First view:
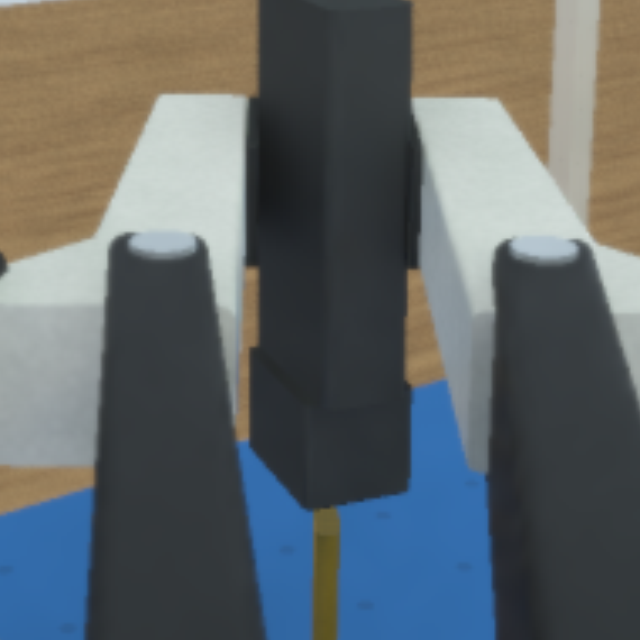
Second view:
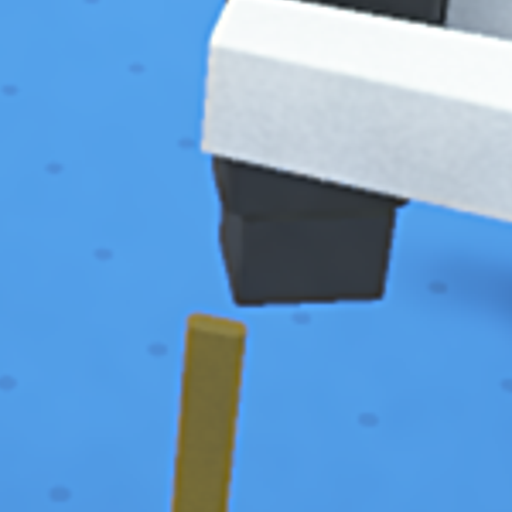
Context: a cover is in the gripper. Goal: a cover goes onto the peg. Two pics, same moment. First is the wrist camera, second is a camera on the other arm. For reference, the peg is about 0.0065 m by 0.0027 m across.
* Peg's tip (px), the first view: [326, 520]
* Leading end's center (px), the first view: [327, 469]
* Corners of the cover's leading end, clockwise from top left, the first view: [246, 446], [347, 428], [412, 493], [304, 514]
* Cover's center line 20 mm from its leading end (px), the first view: [329, 277]
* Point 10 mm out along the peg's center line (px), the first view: [328, 432]
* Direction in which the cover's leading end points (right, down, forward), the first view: [0.00, 0.97, 0.22]
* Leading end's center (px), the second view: [299, 268]
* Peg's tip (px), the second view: [216, 324]
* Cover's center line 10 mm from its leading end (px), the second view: [309, 189]
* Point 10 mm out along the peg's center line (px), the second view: [223, 249]
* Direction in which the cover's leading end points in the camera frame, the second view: [-0.07, 0.78, 0.62]
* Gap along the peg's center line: 10 mm
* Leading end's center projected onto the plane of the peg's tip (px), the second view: [290, 342]
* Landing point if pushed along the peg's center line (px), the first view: [325, 559]
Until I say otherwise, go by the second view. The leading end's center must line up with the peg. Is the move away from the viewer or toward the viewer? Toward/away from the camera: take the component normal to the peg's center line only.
Away
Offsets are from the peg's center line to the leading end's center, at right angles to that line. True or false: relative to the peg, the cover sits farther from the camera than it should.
False
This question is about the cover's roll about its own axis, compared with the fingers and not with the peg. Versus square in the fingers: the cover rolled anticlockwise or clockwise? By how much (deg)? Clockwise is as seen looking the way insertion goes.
Anticlockwise, 22°
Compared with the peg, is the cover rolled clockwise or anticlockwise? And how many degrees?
Anticlockwise, 22°
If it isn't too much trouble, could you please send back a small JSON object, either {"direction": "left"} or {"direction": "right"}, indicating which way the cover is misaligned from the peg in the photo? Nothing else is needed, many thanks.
{"direction": "right"}
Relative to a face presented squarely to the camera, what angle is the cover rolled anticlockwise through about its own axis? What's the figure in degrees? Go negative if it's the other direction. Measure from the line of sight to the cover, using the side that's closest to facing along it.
+15
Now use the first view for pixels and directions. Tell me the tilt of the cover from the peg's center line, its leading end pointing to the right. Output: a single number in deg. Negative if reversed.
+1
